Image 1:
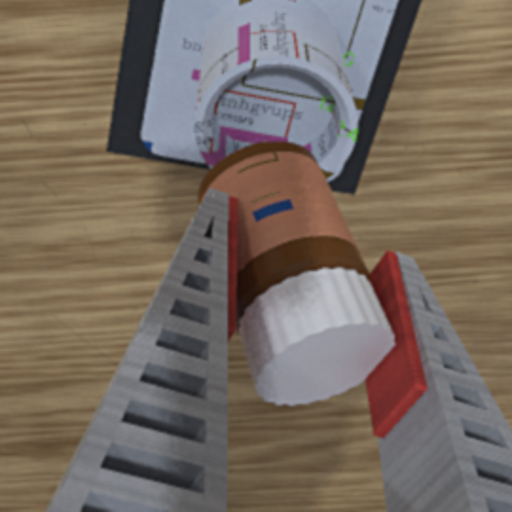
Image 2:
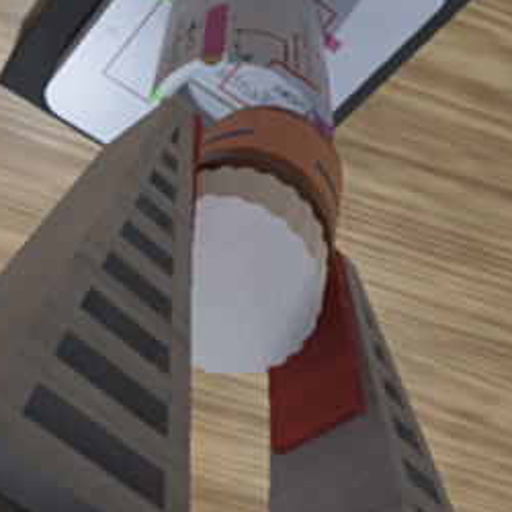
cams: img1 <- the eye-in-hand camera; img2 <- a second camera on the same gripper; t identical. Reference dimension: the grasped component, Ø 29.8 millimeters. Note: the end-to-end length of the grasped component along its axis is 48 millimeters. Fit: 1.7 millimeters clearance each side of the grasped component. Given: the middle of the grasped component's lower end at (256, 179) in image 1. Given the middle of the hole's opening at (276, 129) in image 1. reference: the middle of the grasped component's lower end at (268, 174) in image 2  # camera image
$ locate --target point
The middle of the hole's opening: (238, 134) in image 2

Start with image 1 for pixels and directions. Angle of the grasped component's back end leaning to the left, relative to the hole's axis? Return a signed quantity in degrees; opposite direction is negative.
-15
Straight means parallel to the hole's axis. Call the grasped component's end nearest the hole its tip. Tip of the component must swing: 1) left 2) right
2
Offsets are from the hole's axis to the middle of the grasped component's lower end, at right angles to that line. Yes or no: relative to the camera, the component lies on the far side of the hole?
Yes
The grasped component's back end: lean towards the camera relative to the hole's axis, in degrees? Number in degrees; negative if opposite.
-14
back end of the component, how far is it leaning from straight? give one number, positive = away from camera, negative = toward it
+14°
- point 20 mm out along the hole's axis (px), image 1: (279, 176)
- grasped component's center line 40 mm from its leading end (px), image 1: (313, 330)
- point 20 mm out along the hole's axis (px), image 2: (235, 194)
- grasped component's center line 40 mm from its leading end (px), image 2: (232, 263)
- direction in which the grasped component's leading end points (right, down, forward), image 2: [0.21, -0.22, 0.95]
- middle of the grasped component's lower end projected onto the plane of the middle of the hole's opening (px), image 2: (268, 128)
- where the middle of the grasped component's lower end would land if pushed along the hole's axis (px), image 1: (255, 143)
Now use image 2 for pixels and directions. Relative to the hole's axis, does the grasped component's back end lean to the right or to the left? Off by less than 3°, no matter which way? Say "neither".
left
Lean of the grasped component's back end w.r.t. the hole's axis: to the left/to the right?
left
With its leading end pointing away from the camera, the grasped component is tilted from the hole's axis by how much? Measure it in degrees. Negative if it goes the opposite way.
19
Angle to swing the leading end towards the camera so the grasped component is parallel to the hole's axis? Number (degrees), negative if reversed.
19
